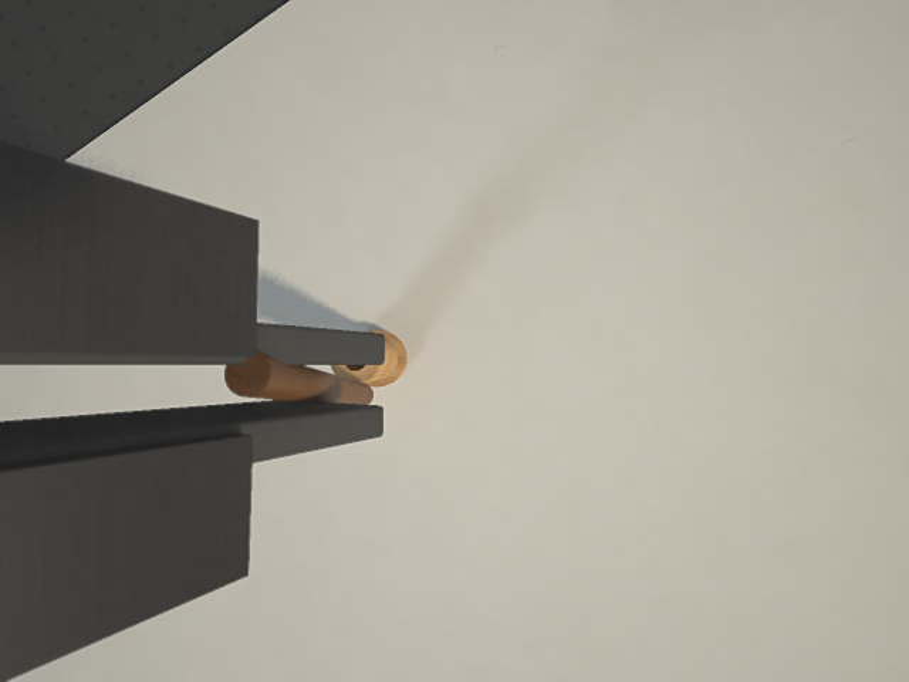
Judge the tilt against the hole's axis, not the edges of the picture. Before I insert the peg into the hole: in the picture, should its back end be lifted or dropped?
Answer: Dropped

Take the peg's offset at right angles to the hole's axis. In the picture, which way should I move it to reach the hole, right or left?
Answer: left

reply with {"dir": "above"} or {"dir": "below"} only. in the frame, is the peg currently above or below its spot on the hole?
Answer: {"dir": "below"}
